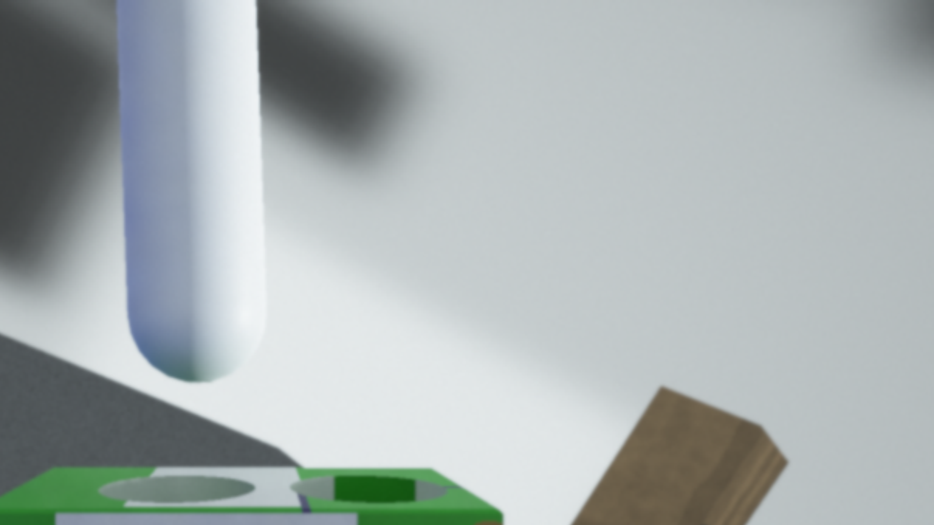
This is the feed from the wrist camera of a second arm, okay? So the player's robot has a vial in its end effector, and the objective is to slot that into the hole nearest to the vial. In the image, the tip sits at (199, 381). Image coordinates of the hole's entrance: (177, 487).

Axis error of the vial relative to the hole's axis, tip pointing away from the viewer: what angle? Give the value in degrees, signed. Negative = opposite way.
-6

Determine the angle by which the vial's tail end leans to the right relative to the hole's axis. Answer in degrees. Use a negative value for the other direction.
-1

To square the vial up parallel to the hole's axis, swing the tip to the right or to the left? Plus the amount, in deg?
1° left

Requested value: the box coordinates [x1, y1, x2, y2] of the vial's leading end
[185, 380, 212, 383]

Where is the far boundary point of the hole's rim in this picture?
(178, 475)

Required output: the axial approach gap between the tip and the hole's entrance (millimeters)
21.0

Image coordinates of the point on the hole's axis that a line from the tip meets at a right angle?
(177, 382)

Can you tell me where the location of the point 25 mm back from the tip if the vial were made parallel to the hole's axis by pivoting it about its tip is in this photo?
(198, 256)

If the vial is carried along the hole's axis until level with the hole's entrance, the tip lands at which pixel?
(199, 484)
